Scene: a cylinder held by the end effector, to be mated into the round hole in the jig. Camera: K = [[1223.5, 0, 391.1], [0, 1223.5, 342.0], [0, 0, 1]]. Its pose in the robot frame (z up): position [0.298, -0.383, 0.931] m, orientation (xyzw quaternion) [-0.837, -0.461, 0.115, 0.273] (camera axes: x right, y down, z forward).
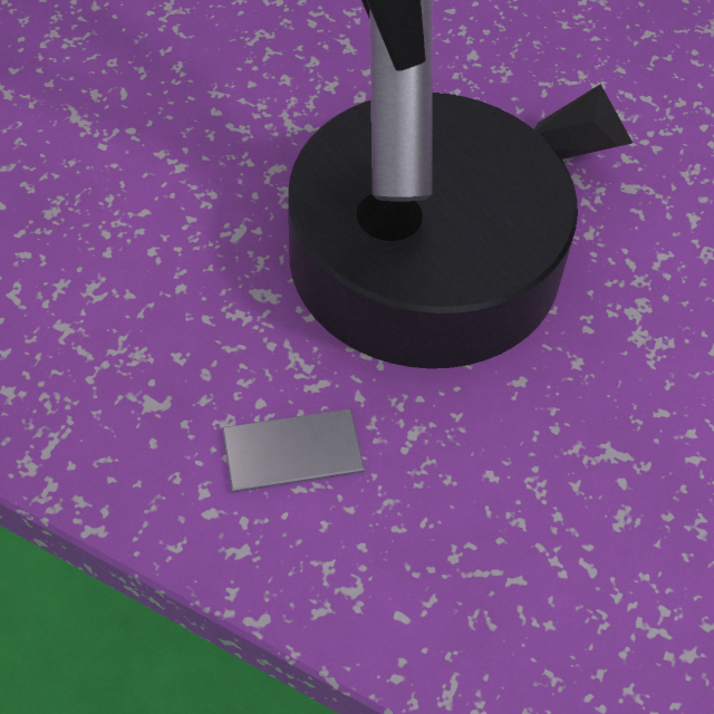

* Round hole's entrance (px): (389, 215)
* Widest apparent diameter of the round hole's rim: 66 px
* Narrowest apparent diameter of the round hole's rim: 50 px
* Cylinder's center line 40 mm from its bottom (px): (401, 100)
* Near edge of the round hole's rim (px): (387, 240)
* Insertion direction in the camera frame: [-0.06, 0.56, 0.82]
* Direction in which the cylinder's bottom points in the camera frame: [0.01, 0.98, 0.22]
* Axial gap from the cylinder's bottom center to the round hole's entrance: 0.0131 m
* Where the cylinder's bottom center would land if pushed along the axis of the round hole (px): (400, 219)
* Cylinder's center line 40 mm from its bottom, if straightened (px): (409, 130)
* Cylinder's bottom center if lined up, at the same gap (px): (391, 194)
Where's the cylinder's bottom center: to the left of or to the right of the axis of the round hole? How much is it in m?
Right, 0.0046 m
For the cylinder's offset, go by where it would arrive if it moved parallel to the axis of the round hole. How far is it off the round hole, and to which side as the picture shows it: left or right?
4.6 mm to the right
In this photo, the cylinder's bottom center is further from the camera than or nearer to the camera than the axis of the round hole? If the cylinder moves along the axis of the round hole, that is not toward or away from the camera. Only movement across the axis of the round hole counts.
Nearer
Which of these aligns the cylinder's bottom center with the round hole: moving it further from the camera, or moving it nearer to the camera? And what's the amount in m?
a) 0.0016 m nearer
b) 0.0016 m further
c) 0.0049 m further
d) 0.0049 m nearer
b
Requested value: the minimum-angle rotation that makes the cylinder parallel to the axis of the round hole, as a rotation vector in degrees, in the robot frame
[21, 38, 0]
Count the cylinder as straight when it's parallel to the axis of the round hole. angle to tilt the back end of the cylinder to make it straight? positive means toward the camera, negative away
+43°
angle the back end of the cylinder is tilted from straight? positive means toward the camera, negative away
-43°
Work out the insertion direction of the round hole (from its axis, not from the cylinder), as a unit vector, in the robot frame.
[0.00, 0.00, -1.00]
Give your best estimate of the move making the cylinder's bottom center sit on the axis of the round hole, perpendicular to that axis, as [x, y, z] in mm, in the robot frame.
[-4.1, -2.7, 0.0]
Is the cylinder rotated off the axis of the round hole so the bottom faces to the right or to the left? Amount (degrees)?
Right, 6°
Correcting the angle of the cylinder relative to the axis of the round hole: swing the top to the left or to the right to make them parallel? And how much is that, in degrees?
Right, 6°
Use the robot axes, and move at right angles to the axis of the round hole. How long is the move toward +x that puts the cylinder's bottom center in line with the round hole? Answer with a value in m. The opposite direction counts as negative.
-0.0041
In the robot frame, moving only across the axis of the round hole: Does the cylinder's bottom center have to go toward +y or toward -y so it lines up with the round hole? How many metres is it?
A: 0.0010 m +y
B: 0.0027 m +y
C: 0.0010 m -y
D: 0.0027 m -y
D
